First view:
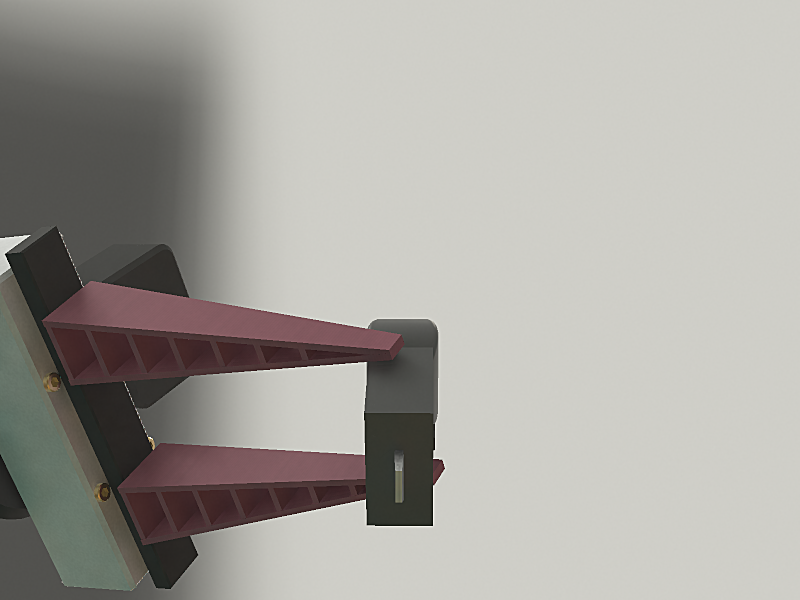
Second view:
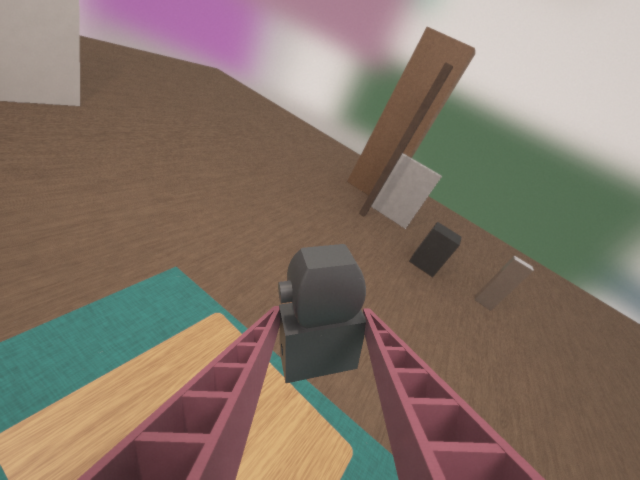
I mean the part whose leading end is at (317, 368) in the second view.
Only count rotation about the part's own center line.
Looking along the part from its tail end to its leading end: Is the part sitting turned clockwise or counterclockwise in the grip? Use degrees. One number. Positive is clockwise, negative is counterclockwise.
-16
